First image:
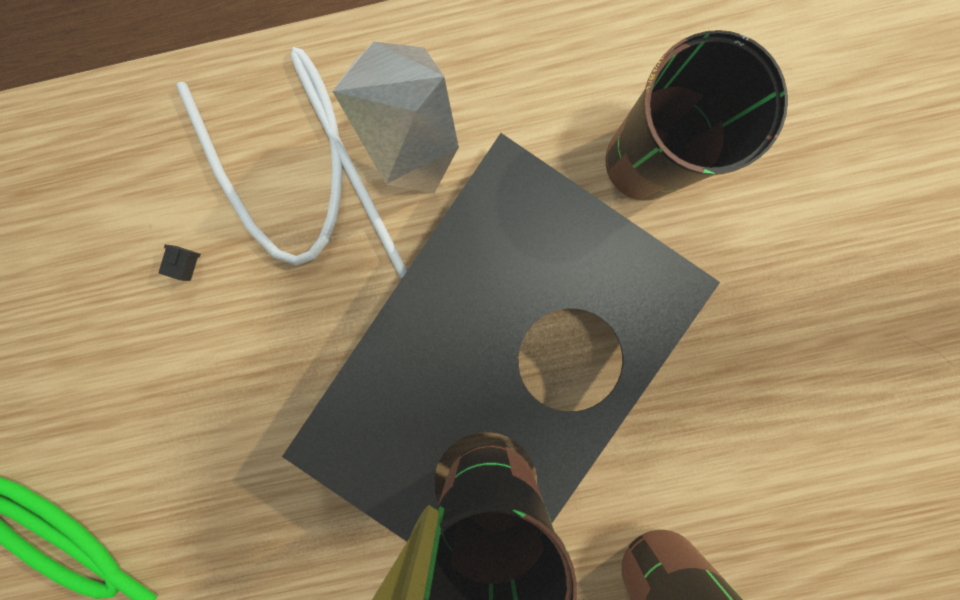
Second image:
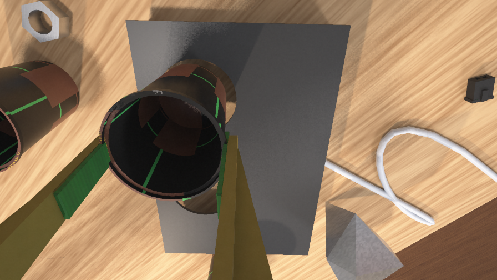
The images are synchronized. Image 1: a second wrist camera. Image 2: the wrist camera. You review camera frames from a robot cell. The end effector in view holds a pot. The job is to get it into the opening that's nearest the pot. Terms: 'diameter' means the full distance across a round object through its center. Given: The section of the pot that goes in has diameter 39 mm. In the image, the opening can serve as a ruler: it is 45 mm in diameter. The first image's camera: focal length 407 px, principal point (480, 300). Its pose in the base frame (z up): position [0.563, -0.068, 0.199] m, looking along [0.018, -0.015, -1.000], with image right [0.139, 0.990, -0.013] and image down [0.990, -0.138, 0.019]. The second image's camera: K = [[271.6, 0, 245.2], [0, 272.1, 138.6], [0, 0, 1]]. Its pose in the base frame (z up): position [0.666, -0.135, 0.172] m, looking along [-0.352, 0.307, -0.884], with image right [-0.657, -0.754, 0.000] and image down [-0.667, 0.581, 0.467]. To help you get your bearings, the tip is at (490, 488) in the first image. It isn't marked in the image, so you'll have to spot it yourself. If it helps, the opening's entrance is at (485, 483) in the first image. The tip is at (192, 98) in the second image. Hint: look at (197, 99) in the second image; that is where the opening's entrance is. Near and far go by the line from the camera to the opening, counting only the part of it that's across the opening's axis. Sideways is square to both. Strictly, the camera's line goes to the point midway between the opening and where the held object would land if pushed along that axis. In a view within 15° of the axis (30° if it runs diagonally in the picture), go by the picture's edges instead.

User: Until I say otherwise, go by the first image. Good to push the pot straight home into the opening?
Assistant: Yes. It's lined up and straight, so slide it straight in.
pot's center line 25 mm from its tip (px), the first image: (491, 521)
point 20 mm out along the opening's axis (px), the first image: (485, 508)
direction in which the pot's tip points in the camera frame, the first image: [0.01, -0.02, 1.00]
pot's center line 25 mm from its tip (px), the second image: (183, 115)
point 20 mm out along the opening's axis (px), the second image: (191, 112)
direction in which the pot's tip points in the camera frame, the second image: [0.00, -0.47, 0.88]
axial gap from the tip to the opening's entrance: 0 mm
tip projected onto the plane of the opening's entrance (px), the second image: (192, 98)
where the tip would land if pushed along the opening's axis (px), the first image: (490, 488)
